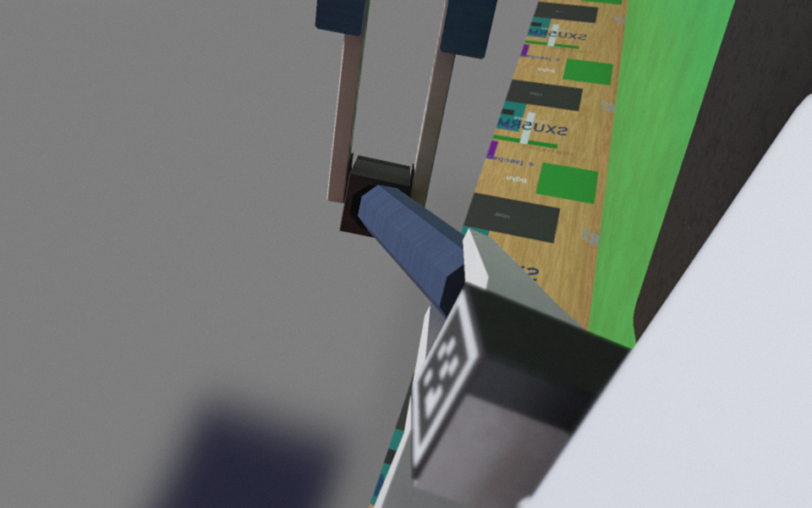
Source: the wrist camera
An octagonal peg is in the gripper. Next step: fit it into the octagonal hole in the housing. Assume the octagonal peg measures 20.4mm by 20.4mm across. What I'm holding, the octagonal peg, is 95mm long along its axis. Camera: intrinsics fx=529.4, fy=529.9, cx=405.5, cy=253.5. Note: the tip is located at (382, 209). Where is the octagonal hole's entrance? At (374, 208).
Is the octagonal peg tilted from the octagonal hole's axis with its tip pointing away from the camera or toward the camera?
Away
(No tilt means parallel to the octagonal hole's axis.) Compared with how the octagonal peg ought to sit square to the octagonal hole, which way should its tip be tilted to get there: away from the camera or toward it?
Toward it
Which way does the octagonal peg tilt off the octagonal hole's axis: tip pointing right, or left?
Left
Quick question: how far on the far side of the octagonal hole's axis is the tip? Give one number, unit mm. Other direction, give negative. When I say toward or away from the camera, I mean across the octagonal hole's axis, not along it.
-2
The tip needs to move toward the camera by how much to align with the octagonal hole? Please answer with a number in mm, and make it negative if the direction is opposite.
-2
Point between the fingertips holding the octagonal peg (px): (456, 275)
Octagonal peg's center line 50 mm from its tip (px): (421, 244)
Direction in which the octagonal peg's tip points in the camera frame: [-0.31, -0.31, 0.90]
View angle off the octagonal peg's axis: 21°
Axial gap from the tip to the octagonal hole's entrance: 6 mm
